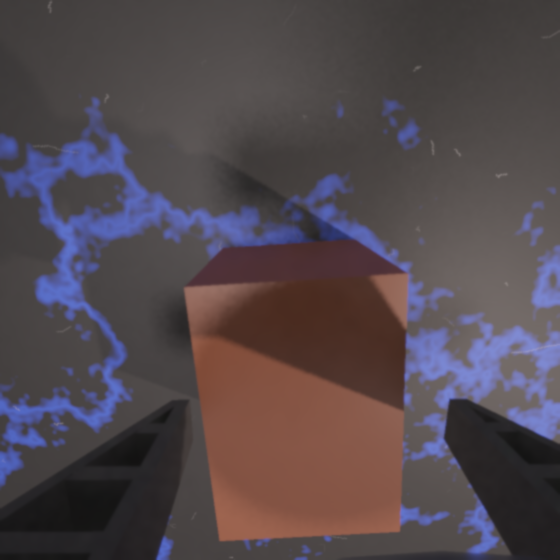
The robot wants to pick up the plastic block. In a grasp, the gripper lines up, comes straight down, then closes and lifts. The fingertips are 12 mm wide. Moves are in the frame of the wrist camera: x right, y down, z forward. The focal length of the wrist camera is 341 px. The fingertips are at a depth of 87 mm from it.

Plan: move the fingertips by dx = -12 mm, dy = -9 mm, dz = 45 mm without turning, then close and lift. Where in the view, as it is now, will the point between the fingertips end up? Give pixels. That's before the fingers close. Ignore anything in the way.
(273, 349)

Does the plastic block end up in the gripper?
No.

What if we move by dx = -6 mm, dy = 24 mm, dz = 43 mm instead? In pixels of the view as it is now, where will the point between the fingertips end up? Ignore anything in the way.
(290, 435)

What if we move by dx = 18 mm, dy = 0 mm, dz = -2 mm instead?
(390, 422)

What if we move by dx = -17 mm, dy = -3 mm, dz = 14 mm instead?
(255, 391)

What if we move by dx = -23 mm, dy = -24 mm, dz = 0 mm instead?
(227, 326)

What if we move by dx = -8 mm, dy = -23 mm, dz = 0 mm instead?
(289, 330)

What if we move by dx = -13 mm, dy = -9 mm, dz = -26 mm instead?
(265, 431)

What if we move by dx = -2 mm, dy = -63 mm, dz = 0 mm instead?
(312, 171)

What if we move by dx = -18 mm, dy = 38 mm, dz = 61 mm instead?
(261, 450)
